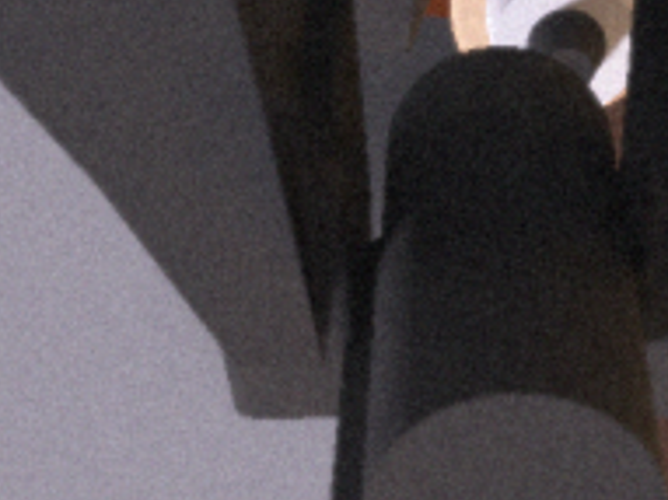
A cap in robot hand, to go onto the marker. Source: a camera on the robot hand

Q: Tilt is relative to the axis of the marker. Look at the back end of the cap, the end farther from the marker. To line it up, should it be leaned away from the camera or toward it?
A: Away
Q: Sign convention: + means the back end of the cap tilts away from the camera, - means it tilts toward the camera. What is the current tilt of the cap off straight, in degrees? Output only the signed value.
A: -1.6
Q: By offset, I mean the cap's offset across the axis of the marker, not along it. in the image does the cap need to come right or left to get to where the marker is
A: right
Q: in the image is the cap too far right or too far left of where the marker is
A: too far left
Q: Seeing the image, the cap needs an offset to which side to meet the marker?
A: The right
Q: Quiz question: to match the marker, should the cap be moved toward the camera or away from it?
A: Toward it
